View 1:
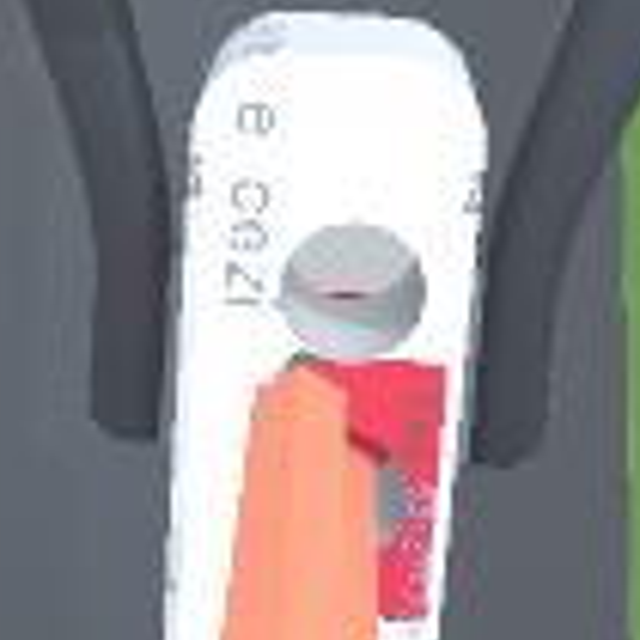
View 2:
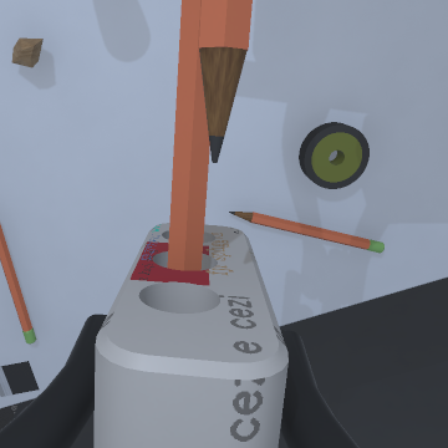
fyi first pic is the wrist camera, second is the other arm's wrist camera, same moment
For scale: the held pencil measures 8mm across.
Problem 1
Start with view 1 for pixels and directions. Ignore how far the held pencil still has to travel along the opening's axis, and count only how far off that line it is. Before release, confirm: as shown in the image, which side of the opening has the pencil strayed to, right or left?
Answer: Left
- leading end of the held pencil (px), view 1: (302, 353)
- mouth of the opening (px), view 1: (352, 292)
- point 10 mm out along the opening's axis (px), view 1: (352, 323)
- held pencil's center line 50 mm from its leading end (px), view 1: (285, 591)
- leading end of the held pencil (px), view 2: (214, 162)
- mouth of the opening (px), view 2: (179, 296)
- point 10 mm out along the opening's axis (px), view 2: (183, 238)
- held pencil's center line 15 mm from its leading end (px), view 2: (222, 58)
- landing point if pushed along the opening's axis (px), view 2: (204, 300)
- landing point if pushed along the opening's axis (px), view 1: (307, 281)
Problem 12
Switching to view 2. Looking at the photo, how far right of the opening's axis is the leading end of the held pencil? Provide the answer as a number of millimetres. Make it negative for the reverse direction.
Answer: 4.1
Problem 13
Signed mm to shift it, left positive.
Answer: 4.1 mm
